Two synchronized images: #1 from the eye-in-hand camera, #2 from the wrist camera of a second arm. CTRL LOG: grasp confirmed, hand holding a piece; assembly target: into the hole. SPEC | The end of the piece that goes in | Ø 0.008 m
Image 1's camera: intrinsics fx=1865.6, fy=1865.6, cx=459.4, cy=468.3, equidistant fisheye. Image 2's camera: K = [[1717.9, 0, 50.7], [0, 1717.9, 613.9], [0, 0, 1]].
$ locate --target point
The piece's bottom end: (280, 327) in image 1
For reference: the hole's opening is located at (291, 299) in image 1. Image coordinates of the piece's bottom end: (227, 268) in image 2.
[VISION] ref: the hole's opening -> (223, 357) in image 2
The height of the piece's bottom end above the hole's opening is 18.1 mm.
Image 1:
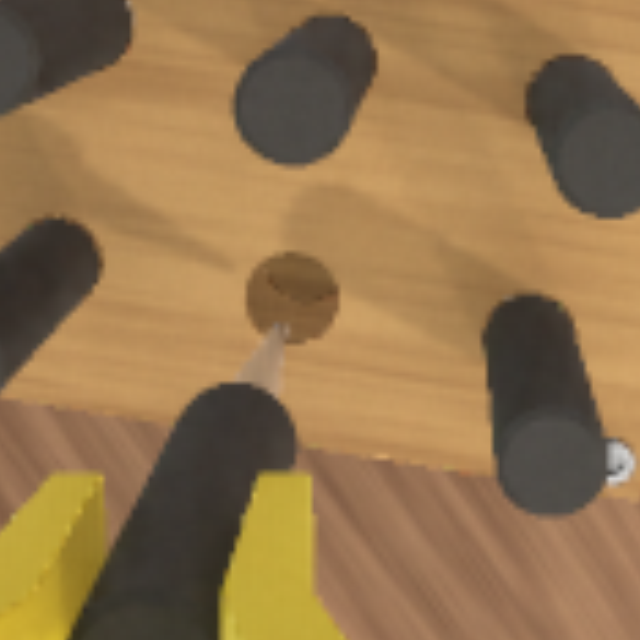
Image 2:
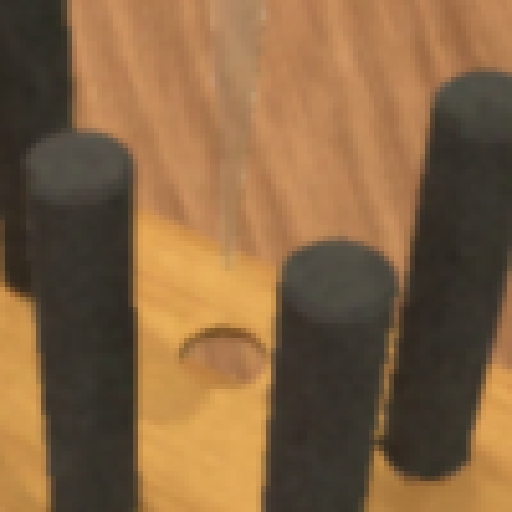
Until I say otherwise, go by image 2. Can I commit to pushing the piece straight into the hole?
Yes. It's lined up and straight, so guide it straight in.
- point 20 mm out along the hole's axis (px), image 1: (279, 330)
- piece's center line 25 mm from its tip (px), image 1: (262, 374)
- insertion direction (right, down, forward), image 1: [-0.01, -0.29, 0.96]
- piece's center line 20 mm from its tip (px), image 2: (232, 156)
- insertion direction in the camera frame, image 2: [0.05, 0.58, 0.81]
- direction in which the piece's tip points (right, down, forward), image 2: [0.05, 0.58, 0.81]
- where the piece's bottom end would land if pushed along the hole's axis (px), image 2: (223, 357)
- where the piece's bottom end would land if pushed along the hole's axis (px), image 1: (291, 299)
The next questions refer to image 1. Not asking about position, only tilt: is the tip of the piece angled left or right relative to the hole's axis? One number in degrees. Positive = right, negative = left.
0
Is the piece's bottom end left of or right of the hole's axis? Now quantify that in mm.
0.0 mm
